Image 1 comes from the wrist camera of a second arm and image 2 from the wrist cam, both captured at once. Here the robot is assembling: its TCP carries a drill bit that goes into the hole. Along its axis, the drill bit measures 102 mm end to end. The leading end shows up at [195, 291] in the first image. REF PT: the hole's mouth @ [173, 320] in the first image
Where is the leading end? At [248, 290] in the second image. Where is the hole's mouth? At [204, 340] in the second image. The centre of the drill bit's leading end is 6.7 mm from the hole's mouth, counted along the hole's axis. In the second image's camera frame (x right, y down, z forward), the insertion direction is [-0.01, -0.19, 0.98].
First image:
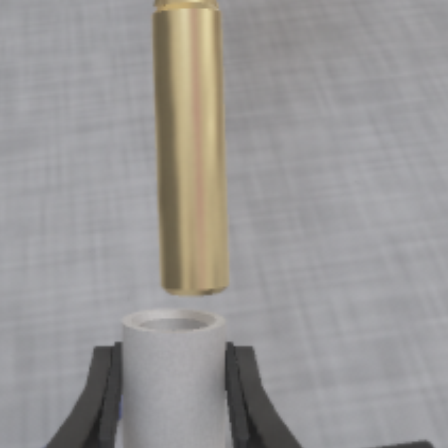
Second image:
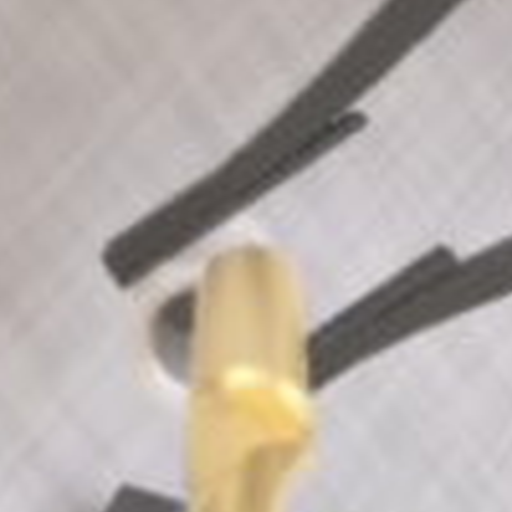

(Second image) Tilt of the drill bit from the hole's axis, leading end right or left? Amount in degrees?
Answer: 1 degree right

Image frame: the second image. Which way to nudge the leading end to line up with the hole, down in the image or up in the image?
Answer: Down

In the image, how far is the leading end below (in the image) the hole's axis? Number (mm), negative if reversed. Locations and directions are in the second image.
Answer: -7.4

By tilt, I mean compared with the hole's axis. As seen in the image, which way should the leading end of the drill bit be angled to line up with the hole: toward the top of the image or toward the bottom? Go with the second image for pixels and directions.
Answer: bottom

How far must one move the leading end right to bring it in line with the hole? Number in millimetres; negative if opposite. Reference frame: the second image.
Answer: -4.9

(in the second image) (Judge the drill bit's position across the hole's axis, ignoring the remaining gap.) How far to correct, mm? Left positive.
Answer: 4.9 mm

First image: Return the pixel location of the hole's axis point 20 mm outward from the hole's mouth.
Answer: [173, 205]

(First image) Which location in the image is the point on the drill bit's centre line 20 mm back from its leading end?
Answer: [191, 168]

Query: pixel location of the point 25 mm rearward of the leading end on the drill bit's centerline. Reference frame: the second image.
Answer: [248, 360]

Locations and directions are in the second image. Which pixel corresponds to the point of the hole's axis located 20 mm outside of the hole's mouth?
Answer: [203, 387]

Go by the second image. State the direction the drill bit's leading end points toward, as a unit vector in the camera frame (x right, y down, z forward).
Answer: [0.01, -0.24, 0.97]

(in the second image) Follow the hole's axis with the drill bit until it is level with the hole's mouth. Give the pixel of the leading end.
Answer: [247, 277]

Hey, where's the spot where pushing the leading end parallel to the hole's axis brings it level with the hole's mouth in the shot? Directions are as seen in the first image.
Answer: [195, 332]
